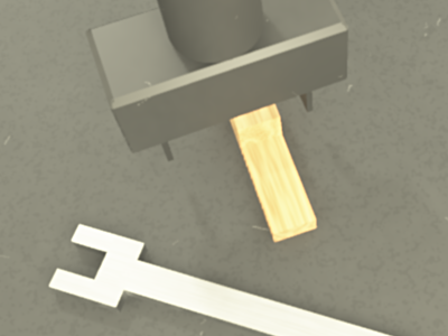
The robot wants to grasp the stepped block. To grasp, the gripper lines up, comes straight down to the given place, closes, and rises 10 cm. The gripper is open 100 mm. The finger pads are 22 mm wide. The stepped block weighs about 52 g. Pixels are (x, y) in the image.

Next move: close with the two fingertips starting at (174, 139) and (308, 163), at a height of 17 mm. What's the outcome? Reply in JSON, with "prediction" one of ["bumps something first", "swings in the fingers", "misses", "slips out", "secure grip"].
{"prediction": "slips out"}
